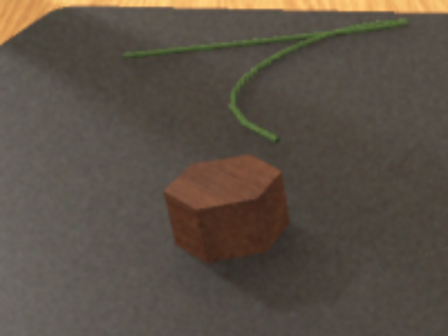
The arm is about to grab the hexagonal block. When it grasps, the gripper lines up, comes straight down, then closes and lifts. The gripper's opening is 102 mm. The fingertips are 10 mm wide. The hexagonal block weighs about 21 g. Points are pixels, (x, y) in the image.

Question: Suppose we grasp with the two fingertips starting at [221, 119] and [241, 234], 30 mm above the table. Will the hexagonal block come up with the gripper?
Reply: No.
